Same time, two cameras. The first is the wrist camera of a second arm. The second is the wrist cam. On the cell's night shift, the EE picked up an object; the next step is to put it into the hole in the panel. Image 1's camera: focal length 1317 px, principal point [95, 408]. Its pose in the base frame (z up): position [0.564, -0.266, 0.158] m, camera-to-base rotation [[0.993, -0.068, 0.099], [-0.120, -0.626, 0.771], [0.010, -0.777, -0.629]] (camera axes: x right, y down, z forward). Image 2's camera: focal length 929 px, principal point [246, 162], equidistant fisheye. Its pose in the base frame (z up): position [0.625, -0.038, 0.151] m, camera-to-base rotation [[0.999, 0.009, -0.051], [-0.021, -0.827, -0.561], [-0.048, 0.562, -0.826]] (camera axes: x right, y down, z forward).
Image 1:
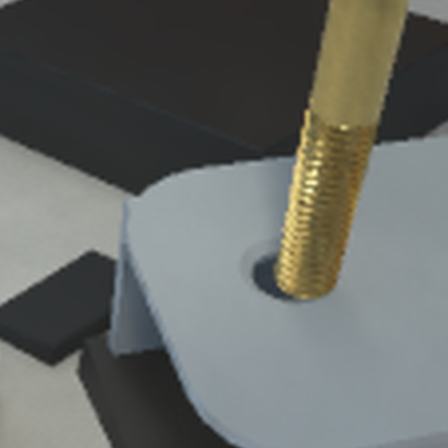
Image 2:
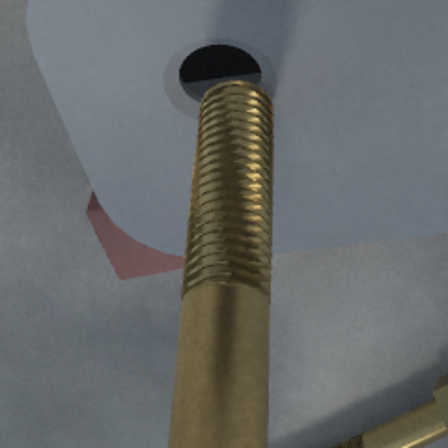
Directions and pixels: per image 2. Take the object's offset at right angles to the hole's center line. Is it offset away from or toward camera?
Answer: Away

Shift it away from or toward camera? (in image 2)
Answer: Toward

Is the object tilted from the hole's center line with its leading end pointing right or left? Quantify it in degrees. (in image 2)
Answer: 1 degree right

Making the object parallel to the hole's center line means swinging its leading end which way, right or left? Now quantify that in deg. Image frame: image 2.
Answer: 1 degree left

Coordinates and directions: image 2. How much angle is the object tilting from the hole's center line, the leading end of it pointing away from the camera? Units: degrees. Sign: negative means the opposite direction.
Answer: 0

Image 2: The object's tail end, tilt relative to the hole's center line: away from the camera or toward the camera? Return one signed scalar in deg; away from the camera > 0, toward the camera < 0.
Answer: 0

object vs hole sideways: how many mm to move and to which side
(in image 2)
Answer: 2 mm, left

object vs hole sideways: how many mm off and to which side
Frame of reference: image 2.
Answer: 2 mm, right
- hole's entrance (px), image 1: [286, 270]
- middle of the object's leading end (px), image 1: [305, 278]
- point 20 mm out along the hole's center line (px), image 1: [311, 171]
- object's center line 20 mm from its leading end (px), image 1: [328, 178]
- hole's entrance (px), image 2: [220, 83]
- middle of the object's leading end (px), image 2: [237, 106]
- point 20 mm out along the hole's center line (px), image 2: [214, 196]
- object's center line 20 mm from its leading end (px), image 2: [230, 220]
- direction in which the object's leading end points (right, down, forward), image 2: [0.03, -0.71, 0.71]
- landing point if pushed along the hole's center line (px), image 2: [237, 100]
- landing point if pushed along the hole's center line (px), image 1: [304, 283]

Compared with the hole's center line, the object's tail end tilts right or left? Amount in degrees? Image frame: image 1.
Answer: 1 degree left

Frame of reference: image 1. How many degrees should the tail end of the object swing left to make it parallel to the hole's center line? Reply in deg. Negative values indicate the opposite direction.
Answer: -1
